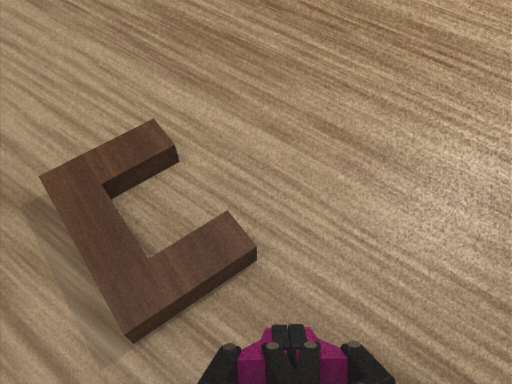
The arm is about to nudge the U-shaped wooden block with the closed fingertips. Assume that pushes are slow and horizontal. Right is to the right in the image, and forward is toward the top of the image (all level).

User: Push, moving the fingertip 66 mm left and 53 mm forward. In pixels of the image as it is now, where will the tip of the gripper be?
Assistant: (142, 227)

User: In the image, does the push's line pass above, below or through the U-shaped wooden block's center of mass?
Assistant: Through it

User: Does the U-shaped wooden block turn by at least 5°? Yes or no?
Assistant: No

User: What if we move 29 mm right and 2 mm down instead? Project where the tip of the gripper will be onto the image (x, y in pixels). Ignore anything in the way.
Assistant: (361, 345)

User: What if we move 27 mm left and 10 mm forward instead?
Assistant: (221, 319)

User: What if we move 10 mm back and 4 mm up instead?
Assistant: (289, 371)
